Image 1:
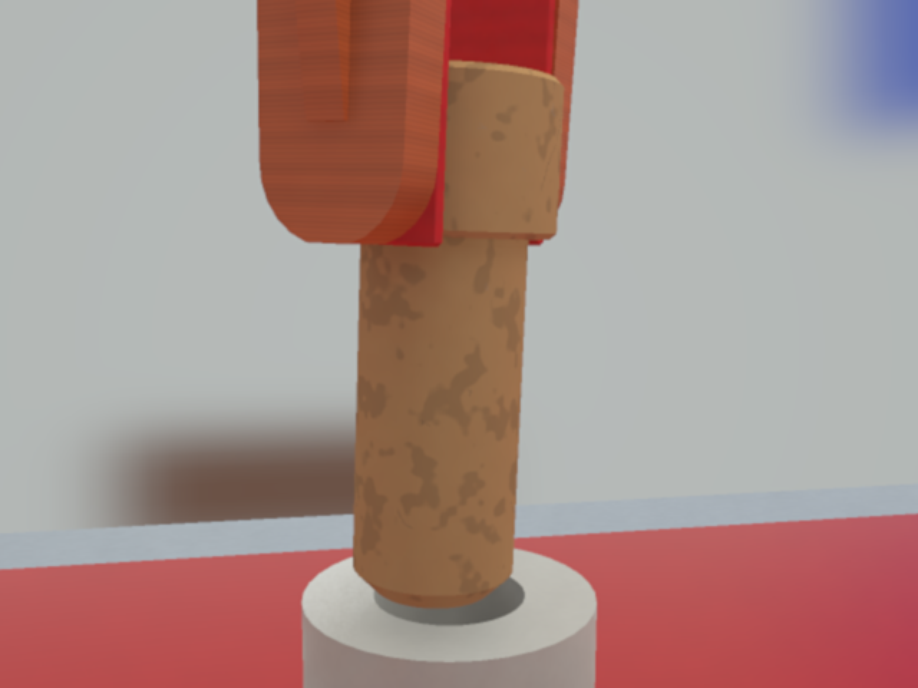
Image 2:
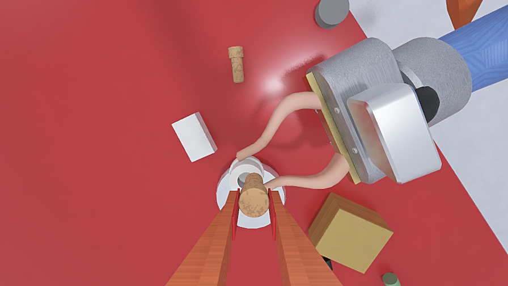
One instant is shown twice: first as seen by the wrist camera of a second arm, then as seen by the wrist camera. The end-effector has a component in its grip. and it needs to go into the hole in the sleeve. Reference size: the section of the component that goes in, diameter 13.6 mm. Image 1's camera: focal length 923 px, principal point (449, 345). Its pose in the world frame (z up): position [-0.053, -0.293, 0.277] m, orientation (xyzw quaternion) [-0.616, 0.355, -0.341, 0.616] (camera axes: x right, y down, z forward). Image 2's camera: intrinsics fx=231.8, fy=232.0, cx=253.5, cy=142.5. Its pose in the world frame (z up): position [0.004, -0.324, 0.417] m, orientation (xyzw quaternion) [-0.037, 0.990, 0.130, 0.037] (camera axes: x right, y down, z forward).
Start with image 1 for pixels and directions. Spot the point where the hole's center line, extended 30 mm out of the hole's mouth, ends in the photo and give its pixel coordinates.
(449, 263)
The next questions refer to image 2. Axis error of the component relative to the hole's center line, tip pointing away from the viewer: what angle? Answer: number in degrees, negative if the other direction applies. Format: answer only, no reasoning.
1.7
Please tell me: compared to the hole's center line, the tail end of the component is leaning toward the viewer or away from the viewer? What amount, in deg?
Toward, 1.7°
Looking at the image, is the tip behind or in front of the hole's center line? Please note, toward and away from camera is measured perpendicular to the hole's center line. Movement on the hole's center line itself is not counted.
In front
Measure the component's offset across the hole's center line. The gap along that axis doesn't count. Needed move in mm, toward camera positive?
-1.3 mm
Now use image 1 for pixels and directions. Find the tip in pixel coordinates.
(432, 584)
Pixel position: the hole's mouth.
(449, 592)
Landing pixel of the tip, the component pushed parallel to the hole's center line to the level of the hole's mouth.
(432, 619)
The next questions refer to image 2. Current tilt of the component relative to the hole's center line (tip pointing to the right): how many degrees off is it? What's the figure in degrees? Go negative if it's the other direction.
1.2
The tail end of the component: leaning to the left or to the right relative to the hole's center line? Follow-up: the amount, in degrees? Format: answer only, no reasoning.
Left, 1.2°
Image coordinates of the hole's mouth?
(246, 180)
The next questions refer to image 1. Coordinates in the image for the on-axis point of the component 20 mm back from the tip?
(440, 351)
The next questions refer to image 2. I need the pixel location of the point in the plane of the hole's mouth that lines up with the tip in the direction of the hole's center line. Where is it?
(253, 179)
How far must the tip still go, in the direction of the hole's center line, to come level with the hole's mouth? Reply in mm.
3.1 mm
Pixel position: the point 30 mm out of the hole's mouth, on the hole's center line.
(245, 197)
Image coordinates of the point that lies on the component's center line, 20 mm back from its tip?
(254, 190)
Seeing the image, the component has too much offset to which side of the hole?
The right
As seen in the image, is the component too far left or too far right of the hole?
Too far right
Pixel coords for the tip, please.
(254, 180)
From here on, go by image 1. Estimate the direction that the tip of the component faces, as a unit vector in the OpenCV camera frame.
[-0.04, 0.99, 0.13]
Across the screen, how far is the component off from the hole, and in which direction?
1.5 mm to the left
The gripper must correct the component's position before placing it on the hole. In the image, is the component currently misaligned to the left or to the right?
To the left
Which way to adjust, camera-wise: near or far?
Far.
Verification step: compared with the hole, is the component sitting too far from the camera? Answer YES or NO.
NO
